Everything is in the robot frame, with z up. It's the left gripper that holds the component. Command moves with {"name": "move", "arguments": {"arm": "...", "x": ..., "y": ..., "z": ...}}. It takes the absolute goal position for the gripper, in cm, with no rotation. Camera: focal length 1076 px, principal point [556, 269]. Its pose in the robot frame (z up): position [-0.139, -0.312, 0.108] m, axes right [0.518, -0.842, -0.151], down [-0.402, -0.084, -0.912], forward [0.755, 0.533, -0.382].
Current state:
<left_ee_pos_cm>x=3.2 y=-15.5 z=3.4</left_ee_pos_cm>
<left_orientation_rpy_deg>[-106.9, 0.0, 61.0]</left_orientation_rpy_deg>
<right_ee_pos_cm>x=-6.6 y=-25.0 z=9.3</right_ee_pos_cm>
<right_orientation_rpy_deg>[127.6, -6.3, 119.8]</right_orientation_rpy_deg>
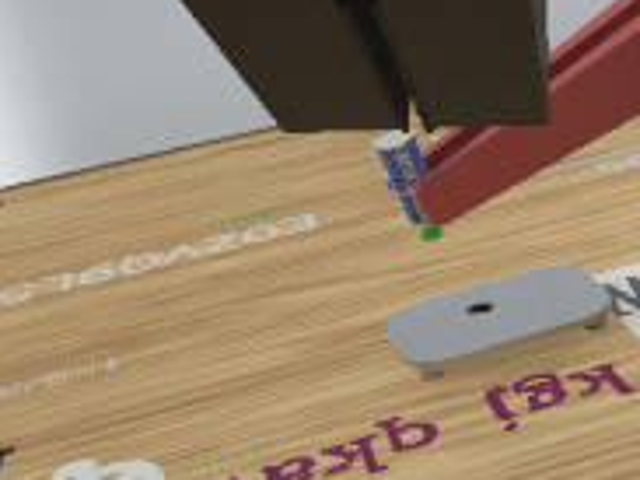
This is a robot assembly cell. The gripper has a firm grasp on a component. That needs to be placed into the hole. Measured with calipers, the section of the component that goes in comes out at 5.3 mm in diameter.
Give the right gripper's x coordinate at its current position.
-6.6 cm
